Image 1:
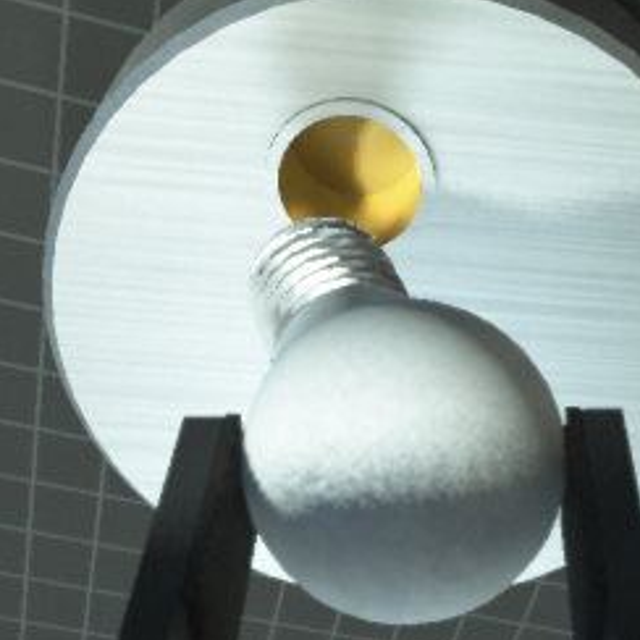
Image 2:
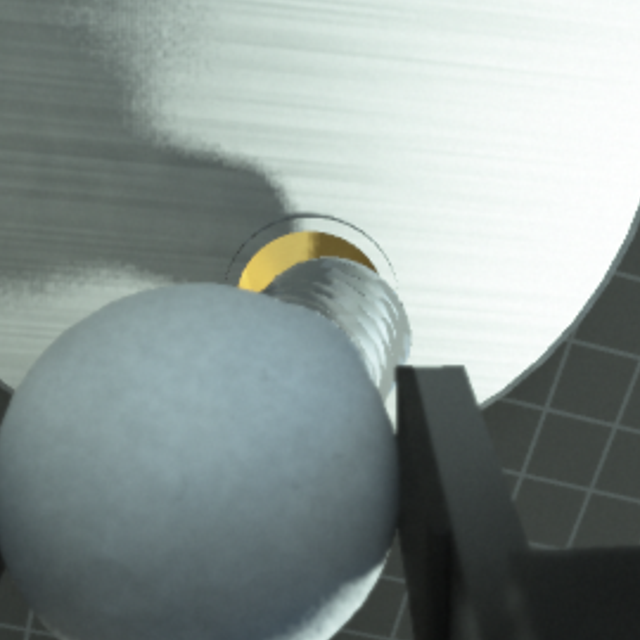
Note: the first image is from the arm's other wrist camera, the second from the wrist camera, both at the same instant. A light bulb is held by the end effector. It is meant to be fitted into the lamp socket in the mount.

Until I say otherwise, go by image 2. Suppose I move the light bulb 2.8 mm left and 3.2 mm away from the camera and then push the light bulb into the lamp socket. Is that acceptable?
Not yet. Tilt the light bulb's rear end 17 degrees right, pivoting on its leading end. Then make that move, and slide it straight in.
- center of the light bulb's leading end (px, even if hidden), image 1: (318, 282)
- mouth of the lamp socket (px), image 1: (349, 186)
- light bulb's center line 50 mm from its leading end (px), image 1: (451, 558)
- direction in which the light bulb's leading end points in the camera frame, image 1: [-0.31, -0.61, 0.73]
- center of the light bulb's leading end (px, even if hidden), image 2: (336, 331)
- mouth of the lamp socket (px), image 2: (311, 303)
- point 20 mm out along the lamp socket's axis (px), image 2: (309, 363)
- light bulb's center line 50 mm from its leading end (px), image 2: (115, 581)
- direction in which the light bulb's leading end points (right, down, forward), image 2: [0.23, -0.38, 0.90]
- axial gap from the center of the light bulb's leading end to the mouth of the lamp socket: 19.1 mm
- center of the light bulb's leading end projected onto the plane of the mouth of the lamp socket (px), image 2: (334, 278)
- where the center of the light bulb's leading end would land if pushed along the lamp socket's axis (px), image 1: (329, 209)
